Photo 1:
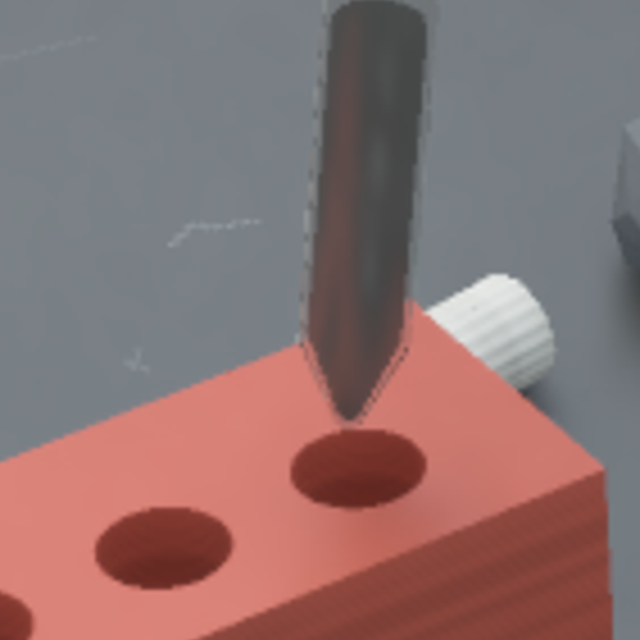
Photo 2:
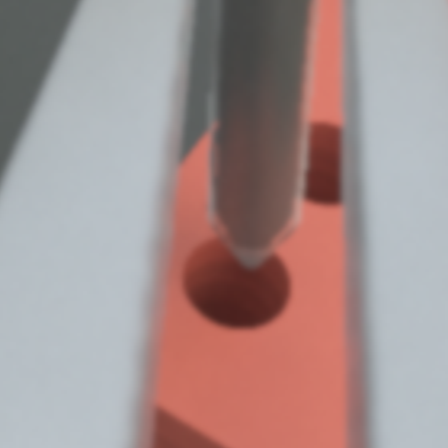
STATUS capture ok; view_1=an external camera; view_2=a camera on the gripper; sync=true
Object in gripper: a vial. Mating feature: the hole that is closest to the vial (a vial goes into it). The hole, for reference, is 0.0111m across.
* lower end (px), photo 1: (347, 420)
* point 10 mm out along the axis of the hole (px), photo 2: (253, 223)
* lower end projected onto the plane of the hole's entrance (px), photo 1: (350, 465)
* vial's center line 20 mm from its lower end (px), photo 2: (258, 133)

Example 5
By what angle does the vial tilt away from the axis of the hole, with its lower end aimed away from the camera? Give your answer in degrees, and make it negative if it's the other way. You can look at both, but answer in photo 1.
3
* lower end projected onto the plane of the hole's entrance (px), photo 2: (244, 283)
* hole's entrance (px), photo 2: (236, 281)

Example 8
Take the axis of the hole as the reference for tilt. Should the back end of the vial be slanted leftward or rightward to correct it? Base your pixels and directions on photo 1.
It should be slanted leftward.

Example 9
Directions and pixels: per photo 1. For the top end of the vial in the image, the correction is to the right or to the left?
left
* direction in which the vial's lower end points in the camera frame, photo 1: [-0.13, 0.80, 0.59]
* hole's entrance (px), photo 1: (358, 468)
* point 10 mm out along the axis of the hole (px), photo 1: (350, 367)
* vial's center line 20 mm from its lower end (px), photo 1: (363, 221)
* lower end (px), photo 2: (251, 257)
